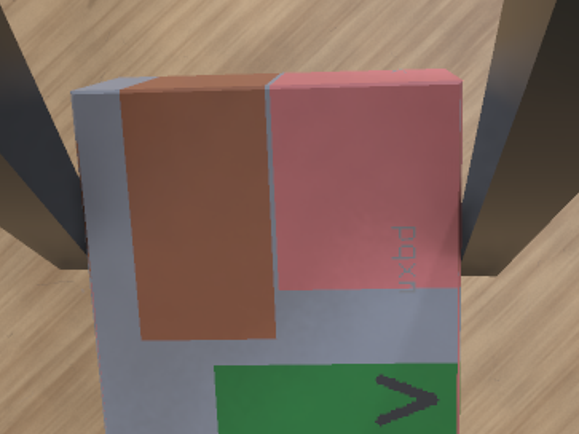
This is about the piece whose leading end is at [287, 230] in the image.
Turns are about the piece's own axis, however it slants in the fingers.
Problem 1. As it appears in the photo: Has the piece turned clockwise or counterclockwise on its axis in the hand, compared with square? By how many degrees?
2 degrees counterclockwise
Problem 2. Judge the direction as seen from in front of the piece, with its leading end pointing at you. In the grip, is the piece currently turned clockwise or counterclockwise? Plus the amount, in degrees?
2 degrees clockwise
